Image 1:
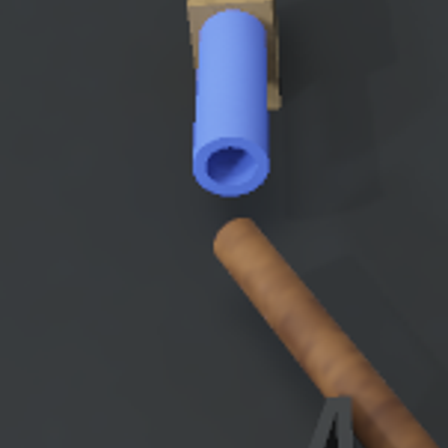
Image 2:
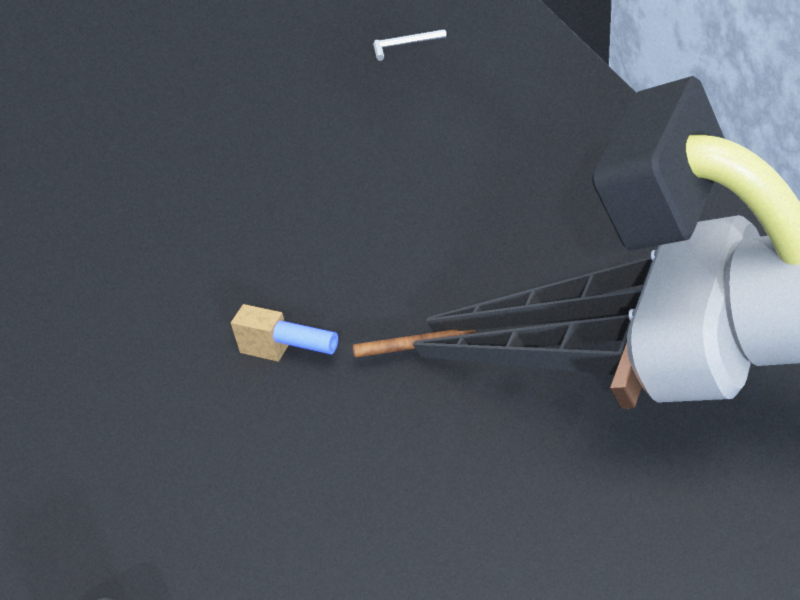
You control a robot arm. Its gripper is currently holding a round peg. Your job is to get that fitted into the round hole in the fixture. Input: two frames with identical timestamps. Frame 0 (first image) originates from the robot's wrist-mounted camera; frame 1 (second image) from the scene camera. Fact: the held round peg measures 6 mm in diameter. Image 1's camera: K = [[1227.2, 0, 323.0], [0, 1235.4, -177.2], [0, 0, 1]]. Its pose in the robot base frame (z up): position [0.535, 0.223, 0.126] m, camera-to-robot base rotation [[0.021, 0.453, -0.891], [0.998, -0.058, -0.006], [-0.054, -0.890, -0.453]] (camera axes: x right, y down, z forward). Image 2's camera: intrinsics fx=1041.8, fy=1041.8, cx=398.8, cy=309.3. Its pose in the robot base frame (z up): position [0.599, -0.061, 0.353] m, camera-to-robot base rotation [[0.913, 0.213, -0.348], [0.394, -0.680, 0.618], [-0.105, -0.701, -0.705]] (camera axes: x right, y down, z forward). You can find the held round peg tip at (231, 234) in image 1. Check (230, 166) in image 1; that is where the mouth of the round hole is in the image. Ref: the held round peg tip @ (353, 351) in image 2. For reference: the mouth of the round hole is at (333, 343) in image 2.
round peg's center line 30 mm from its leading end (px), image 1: (377, 417)
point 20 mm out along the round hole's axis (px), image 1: (228, 287)
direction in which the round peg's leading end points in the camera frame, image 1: [-0.57, -0.41, 0.71]
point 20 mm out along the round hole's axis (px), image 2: (373, 352)
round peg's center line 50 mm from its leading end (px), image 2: (461, 334)
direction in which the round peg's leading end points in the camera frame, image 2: [-0.98, 0.14, -0.11]
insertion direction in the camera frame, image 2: [-0.93, -0.19, 0.33]
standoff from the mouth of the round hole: 10 mm
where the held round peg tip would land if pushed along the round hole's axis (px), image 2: (333, 346)
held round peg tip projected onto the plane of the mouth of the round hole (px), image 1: (232, 179)
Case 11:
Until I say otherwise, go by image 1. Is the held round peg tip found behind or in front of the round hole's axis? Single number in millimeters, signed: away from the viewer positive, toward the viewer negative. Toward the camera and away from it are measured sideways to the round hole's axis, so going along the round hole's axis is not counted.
+2
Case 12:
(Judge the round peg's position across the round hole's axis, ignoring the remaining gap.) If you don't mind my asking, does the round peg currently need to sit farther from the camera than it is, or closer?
closer
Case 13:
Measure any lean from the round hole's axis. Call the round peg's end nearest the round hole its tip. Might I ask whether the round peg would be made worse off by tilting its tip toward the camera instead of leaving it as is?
Yes
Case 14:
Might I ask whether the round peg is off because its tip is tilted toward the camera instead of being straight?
Yes
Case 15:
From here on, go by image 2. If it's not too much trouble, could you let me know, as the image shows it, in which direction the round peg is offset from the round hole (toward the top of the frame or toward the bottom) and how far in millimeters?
Toward the bottom of the frame, 1 mm
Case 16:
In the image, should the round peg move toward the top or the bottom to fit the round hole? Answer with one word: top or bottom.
top
